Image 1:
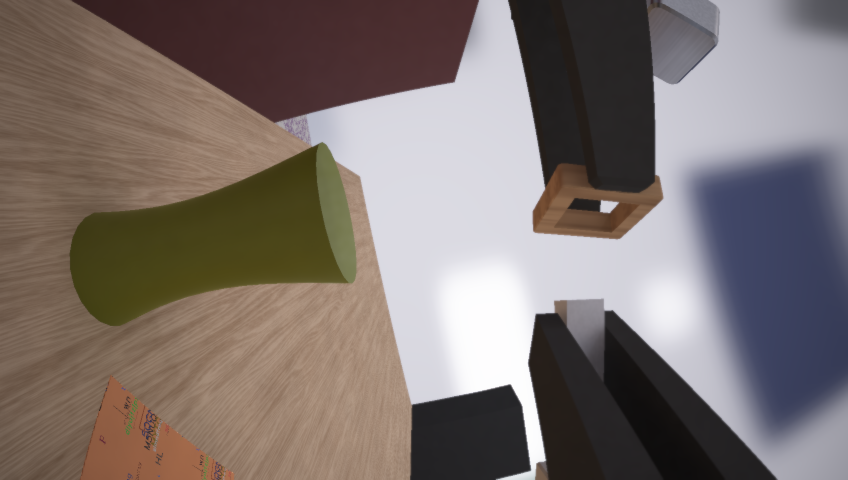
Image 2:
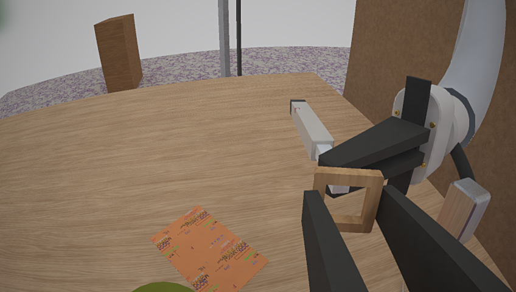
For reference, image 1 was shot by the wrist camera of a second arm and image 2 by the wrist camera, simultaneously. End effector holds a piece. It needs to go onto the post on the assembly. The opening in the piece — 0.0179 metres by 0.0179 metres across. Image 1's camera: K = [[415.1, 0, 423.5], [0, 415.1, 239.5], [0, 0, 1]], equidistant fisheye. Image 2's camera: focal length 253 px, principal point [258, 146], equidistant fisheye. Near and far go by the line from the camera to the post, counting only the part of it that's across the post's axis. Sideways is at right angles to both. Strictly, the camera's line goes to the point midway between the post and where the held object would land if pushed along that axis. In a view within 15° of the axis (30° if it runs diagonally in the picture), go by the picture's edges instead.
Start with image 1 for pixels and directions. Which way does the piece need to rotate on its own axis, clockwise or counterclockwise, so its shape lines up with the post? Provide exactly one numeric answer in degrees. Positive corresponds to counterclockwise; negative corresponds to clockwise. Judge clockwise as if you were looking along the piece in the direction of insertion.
0.0

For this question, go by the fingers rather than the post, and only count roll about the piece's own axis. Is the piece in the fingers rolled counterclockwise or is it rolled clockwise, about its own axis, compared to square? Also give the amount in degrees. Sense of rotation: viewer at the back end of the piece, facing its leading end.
Clockwise, 0.5 degrees

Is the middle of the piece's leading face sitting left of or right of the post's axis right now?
Right

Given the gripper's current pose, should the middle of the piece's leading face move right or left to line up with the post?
Left

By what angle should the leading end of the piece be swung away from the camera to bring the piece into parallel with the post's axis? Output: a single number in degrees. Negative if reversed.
13.7

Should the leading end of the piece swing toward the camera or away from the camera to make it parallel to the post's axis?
Away

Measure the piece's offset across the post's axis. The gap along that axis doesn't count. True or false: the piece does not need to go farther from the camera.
True

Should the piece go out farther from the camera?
No

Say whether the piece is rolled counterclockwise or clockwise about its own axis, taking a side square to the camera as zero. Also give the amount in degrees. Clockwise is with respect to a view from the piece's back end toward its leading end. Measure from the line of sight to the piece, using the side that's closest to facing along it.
Counterclockwise, 24.6 degrees
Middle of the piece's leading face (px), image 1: [595, 216]
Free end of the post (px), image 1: [578, 299]
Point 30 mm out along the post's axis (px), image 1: [571, 175]
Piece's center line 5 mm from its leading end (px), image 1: [593, 199]
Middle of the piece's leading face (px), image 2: [344, 197]
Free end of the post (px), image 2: [341, 185]
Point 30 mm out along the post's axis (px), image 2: [361, 224]
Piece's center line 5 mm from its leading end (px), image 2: [345, 203]
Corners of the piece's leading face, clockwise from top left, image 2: [314, 165], [381, 169], [368, 224], [309, 221]
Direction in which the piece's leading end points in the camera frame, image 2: [0.22, -0.34, 0.91]
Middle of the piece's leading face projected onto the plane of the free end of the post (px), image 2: [331, 172]
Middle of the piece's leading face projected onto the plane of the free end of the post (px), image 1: [599, 298]

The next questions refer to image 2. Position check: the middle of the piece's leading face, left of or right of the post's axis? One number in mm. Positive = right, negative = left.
-1

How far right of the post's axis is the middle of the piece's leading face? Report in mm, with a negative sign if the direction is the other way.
-1
